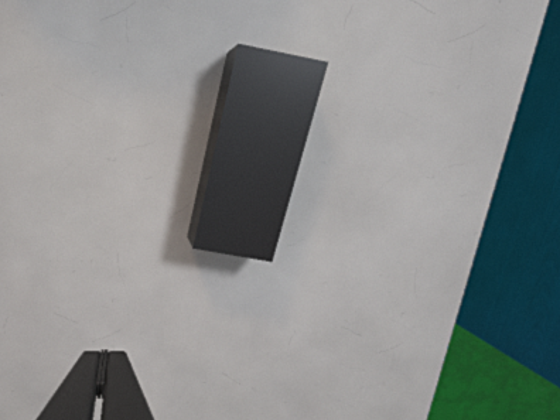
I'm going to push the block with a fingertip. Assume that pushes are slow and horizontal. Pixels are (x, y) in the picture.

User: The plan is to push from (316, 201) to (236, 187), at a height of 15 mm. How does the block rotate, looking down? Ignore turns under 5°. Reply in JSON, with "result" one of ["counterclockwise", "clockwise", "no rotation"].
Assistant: {"result": "clockwise"}

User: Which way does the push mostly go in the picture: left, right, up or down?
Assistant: left
